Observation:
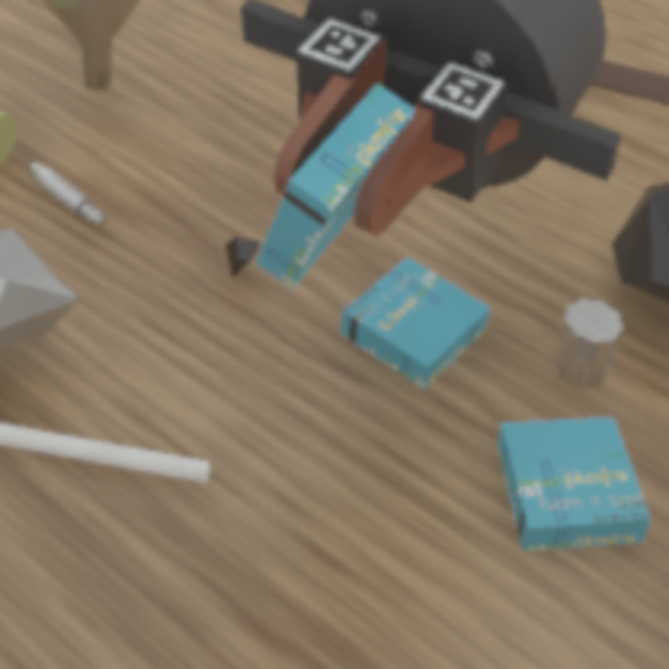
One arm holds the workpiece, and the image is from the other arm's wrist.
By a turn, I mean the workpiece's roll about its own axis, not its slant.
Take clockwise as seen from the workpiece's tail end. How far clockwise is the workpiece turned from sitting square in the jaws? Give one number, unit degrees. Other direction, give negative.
-19

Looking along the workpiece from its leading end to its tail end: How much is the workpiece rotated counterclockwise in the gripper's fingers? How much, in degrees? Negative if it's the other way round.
-19

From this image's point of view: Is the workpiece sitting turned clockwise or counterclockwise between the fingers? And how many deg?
Clockwise, 19°

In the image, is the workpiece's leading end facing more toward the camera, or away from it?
Toward

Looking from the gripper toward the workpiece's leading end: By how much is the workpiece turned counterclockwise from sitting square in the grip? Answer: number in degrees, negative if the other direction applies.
19
